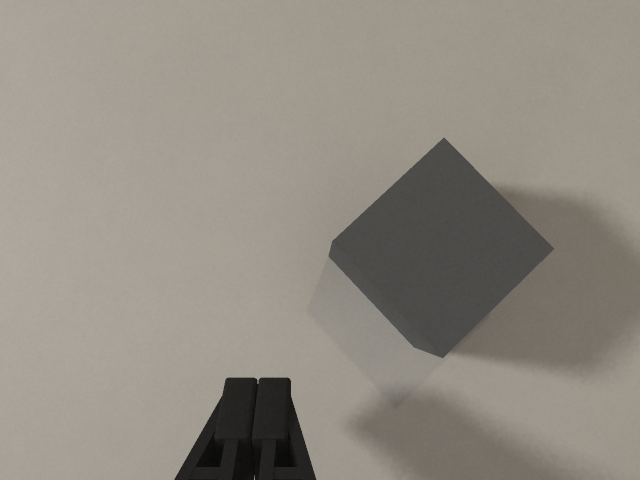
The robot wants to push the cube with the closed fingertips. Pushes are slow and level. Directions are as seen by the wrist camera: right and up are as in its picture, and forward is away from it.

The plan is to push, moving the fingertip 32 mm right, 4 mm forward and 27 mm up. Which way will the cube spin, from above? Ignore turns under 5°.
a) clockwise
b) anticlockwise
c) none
c
